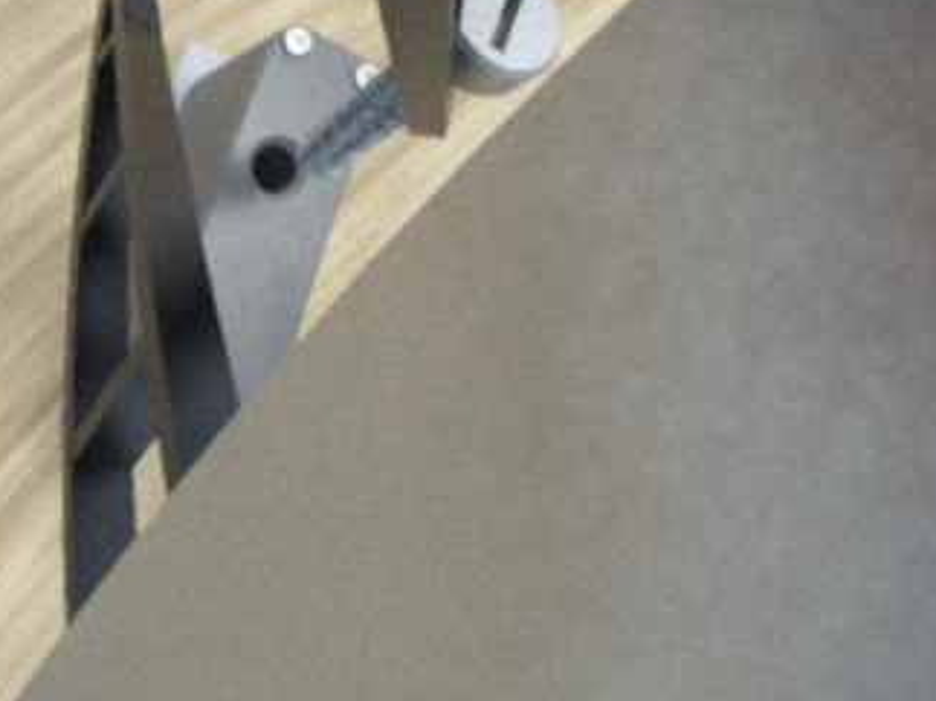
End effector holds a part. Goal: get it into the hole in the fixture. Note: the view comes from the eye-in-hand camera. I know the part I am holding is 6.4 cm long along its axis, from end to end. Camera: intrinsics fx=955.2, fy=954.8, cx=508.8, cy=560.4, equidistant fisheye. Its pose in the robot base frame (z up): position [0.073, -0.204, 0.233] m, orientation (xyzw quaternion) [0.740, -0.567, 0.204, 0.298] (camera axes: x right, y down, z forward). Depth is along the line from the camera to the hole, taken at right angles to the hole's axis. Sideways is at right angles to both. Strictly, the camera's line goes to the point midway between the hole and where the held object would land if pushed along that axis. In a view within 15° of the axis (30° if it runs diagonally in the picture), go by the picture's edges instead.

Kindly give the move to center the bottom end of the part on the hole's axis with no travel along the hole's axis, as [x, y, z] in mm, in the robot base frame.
[0.3, -0.3, 0.0]
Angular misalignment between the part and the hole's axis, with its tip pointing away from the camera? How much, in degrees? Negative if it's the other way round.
2
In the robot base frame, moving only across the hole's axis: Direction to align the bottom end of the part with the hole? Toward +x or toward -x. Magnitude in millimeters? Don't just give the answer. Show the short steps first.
Move toward the bottom of the picture ≈ 0.0 mm, along [-0.78, -0.62, 0.00]
Move further from the camera ≈ 0.4 mm, along [0.62, -0.78, 0.00]
x: 0.0 × -0.78 + 0.4 × 0.62 = 0.2 mm
Final answer: 0.2 mm +x
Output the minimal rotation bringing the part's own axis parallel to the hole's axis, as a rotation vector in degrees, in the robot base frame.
[9, -8, 0]
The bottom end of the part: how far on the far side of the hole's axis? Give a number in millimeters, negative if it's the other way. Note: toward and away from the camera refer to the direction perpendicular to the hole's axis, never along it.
-0.4
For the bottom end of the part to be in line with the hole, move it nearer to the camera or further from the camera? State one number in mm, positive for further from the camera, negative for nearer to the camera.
0.4
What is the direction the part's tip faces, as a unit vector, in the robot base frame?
[-0.13, -0.15, -0.98]
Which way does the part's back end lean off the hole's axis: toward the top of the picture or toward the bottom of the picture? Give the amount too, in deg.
11° up
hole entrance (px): [278, 167]
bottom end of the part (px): [320, 154]
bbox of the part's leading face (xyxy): [297, 131, 343, 178]
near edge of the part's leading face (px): [299, 161]
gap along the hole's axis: 19.2 mm
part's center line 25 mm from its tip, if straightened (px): [392, 134]
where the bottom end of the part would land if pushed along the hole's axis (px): [276, 168]
